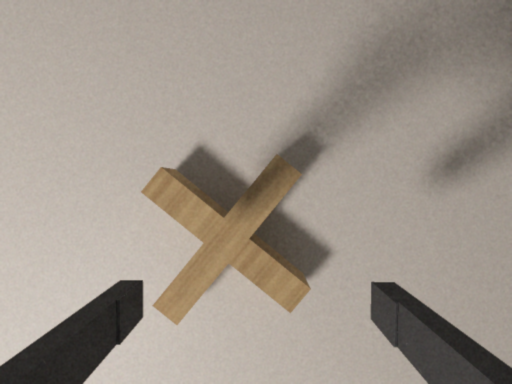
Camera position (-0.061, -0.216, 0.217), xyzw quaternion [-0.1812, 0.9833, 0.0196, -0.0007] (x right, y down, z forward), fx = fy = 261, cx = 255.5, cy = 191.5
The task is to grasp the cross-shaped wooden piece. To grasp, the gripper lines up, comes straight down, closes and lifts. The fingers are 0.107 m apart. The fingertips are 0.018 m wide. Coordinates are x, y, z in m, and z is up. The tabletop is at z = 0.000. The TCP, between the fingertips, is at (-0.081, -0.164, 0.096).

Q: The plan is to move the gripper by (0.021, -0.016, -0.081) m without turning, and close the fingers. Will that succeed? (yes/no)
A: yes

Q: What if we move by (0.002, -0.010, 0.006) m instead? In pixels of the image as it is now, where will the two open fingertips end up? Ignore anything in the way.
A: (141, 282) and (379, 284)

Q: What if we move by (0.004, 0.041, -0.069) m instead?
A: (159, 305) and (303, 307)

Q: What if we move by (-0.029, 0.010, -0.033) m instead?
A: (207, 305) and (385, 307)

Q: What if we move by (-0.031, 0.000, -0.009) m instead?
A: (208, 311) and (418, 313)

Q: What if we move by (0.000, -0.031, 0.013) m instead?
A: (155, 243) and (411, 245)

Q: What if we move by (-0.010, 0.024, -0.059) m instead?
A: (182, 297) and (335, 298)

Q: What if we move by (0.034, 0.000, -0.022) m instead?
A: (104, 259) and (297, 260)
